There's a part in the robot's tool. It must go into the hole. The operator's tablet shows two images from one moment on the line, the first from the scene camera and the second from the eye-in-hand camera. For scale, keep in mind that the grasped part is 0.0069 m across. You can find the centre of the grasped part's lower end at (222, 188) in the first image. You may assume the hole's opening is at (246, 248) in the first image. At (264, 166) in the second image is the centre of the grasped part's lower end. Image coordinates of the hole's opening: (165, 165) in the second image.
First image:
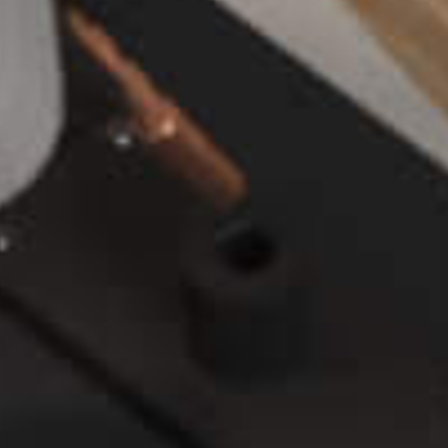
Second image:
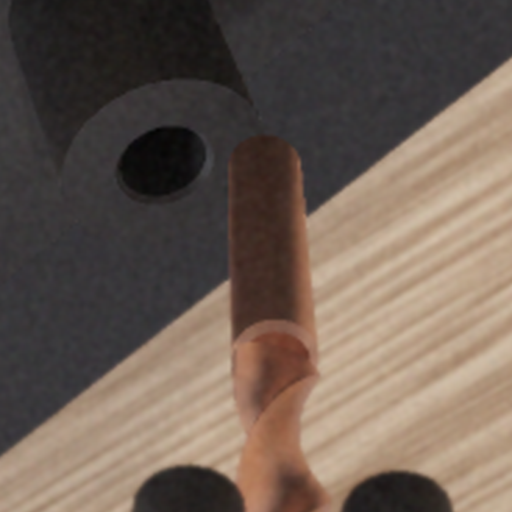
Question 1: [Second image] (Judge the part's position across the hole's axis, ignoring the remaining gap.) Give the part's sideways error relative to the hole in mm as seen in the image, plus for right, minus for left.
+8.7 mm
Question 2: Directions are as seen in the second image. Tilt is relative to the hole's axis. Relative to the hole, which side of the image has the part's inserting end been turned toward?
Right
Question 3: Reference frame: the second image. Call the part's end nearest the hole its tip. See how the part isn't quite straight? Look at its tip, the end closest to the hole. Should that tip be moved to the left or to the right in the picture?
Left
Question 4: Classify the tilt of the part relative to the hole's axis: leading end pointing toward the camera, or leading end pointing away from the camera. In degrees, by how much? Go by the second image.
22° away
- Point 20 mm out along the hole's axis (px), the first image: (243, 174)
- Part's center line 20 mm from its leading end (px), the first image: (185, 150)
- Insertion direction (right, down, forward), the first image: [-0.01, 0.52, 0.86]
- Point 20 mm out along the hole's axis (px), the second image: (221, 310)
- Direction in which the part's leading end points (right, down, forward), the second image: [-0.01, -0.58, 0.81]
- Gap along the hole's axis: 5.1 mm
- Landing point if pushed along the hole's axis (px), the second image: (249, 131)
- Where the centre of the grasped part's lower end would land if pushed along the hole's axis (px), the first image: (223, 207)
